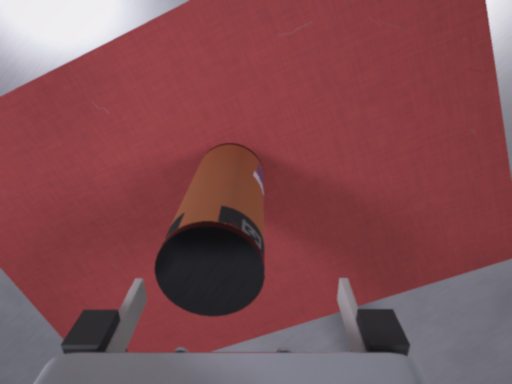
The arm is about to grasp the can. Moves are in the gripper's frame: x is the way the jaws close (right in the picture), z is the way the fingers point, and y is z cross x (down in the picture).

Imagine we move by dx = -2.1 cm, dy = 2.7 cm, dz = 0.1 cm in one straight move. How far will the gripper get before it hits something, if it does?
All the way
